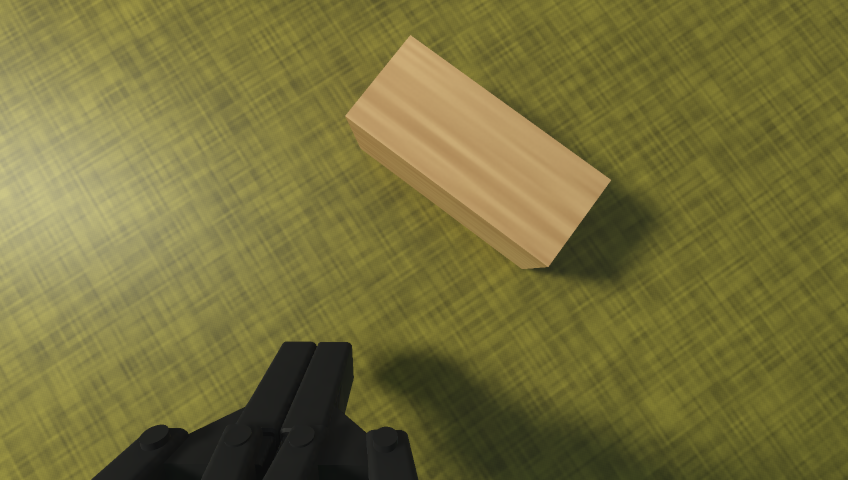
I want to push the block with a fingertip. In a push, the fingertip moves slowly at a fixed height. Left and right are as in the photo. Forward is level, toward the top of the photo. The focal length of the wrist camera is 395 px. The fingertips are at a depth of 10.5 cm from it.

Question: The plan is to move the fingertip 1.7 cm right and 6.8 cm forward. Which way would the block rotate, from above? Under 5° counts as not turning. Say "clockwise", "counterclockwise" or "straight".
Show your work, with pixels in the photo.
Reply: The push goes from (319, 360) to (384, 112).
In the photo, it goes mostly up.
The center of mass is at (471, 162). Projected to the push's height, it's at (473, 155).
The push's line passes left of the center of mass.
Pushing up, left of the center of mass, turns it clockwise.
Answer: clockwise

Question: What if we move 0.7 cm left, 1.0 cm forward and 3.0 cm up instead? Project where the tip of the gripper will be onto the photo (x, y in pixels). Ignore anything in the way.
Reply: (241, 339)

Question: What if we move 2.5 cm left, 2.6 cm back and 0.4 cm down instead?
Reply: (228, 457)
